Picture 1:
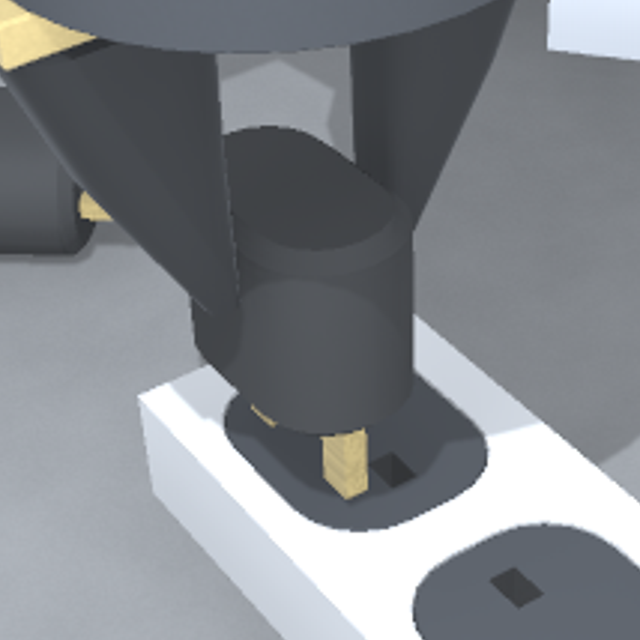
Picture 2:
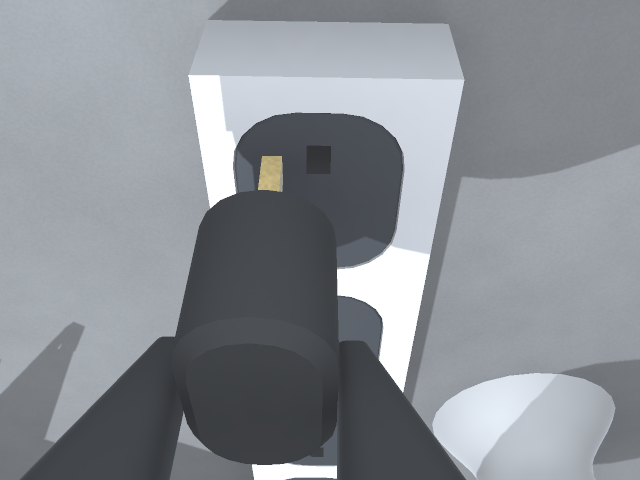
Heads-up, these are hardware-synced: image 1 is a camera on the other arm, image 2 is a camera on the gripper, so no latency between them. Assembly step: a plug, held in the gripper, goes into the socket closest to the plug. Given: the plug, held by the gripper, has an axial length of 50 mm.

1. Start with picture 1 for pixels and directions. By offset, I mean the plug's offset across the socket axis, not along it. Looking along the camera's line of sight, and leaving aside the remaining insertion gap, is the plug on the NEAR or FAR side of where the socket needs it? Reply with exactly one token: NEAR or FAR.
NEAR
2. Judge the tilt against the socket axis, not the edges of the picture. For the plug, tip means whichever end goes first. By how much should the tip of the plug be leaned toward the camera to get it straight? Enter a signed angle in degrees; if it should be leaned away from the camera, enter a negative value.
-2°
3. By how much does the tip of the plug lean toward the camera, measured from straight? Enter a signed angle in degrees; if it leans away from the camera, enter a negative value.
2°
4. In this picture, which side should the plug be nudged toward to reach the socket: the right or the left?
It should be nudged toward the right.
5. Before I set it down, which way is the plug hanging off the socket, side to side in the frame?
Left
